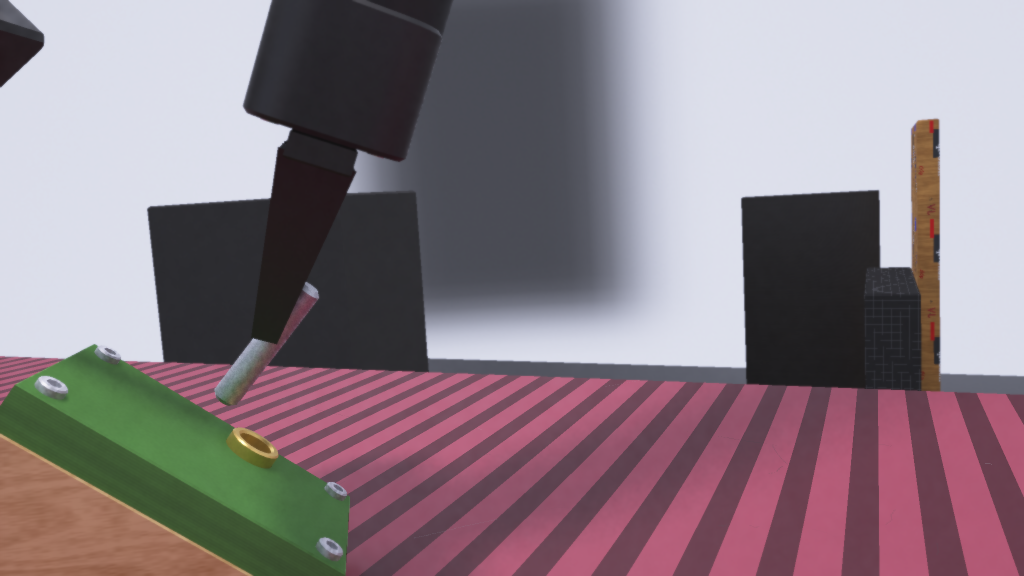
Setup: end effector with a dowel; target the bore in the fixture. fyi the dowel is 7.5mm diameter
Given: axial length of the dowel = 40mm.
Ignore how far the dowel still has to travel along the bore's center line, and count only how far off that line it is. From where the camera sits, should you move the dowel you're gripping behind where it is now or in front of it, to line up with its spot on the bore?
In front
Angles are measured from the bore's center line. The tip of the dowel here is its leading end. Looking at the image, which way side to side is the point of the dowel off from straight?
Left
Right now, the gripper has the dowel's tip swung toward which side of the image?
Left
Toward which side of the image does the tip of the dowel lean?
Left
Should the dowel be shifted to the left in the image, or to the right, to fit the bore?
It should be shifted to the right.
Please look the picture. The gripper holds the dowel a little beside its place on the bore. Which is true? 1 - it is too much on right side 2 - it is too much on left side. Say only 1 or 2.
2
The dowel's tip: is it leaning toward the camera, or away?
away
